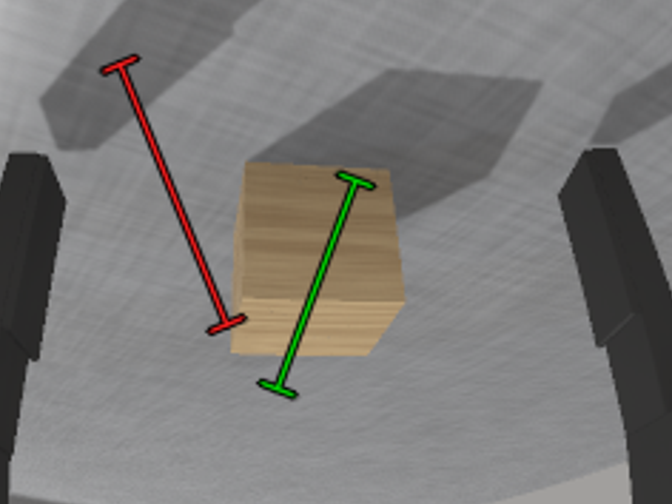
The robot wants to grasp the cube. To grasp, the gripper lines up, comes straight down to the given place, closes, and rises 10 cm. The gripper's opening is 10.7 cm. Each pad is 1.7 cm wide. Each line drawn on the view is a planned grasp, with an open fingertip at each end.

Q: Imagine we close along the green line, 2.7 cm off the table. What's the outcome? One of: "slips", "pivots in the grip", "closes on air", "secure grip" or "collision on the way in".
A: secure grip
